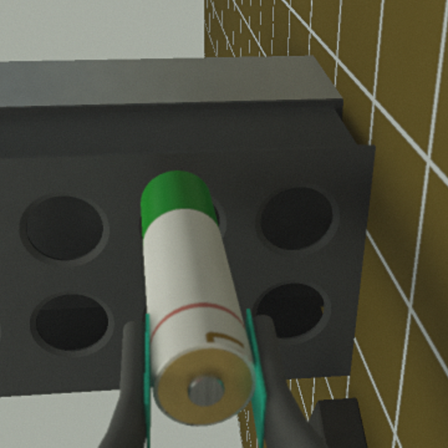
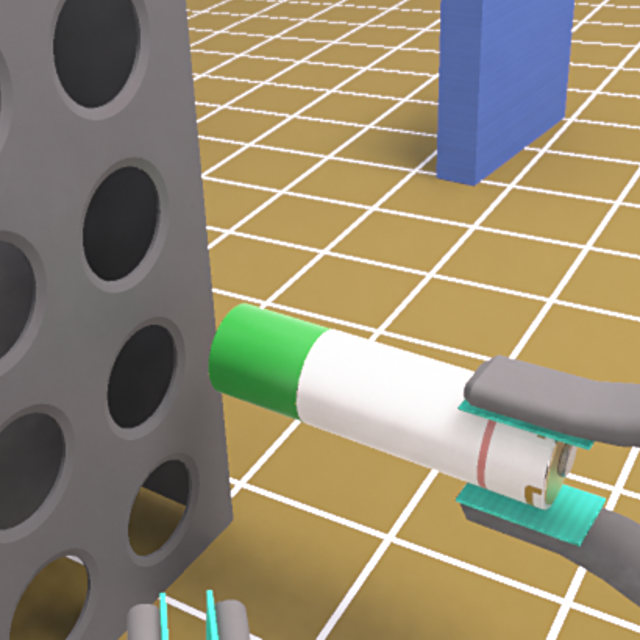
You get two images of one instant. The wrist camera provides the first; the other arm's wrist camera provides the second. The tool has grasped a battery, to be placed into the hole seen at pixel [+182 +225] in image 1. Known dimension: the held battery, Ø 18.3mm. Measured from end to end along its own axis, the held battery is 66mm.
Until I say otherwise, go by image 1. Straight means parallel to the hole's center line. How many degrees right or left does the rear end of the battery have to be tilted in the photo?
2° left.
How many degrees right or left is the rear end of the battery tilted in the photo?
2° right.
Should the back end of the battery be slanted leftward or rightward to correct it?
It should be slanted leftward.
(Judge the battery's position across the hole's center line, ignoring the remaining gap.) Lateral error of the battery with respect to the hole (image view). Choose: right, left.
Left
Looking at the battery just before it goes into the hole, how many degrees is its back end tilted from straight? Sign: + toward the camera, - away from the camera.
+2°
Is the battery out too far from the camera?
No
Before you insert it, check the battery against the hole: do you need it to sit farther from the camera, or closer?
Farther
